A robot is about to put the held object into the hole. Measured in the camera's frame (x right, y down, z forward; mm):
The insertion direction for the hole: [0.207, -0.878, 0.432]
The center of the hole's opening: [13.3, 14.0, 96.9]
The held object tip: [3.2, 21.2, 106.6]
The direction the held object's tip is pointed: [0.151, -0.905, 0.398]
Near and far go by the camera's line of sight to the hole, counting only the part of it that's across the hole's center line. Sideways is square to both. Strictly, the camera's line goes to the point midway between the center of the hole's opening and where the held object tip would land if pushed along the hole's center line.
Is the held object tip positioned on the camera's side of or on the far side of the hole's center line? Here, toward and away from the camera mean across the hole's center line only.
Far side

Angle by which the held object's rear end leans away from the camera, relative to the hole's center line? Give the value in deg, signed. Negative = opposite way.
2

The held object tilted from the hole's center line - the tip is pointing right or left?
Left

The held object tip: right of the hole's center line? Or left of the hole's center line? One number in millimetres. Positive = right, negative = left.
-10
